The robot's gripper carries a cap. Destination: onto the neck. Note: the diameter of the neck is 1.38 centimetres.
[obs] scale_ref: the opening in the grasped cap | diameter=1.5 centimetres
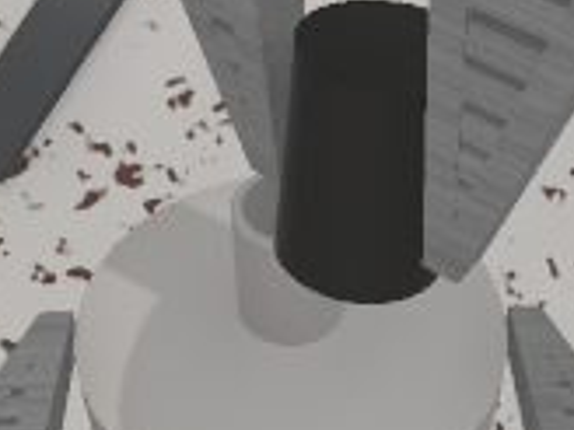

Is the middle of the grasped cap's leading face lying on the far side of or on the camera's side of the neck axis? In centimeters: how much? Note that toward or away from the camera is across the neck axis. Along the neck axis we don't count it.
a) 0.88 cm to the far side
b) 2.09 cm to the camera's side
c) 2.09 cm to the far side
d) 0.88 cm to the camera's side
d
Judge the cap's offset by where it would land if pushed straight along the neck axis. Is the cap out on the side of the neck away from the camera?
No
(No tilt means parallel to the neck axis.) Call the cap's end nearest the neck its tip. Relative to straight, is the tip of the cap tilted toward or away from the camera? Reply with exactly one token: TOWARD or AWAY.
TOWARD
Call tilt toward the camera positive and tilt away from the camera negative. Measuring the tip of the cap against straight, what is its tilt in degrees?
+8.8°
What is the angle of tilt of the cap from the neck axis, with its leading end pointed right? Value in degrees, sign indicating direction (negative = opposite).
-5.3
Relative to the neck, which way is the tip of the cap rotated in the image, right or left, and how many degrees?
Left, 5.3 degrees
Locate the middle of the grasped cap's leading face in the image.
[358, 250]
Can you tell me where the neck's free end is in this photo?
[290, 205]
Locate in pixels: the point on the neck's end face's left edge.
[230, 204]
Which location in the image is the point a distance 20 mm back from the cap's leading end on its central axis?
[384, 89]
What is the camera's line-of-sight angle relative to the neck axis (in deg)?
45.8 degrees
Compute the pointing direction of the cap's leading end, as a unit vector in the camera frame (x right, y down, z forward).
[-0.10, 0.73, 0.67]
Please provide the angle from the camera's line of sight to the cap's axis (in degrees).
52.8 degrees
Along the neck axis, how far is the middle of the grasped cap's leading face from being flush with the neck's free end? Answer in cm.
0.18 cm
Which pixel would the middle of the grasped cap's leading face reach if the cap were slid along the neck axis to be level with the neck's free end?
[357, 261]
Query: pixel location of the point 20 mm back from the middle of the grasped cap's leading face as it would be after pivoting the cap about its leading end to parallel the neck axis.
[365, 106]
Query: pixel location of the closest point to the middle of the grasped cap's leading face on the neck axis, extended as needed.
[289, 194]
